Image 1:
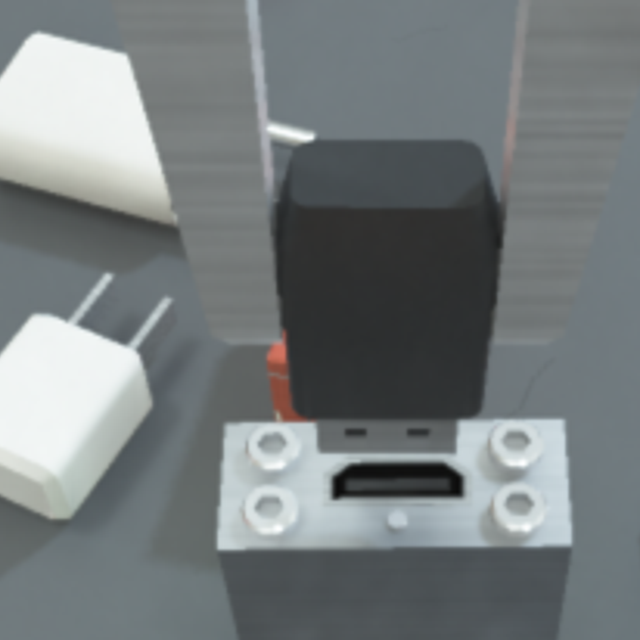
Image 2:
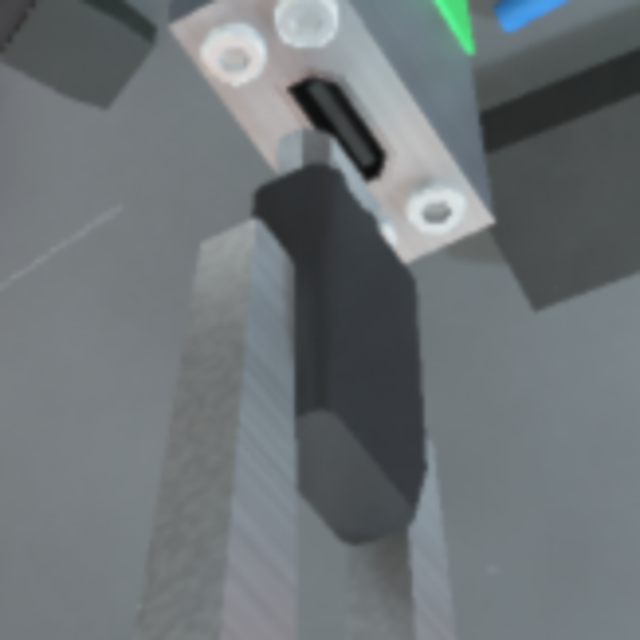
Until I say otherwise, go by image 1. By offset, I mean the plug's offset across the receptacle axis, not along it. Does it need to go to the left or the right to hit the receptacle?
right
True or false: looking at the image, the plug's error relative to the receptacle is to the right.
False
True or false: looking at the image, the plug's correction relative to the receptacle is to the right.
True
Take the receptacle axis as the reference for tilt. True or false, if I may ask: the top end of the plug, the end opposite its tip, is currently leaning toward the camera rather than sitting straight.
True
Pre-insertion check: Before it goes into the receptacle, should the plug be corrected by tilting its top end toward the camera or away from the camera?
Its top end should be tilted 2° away from the camera.
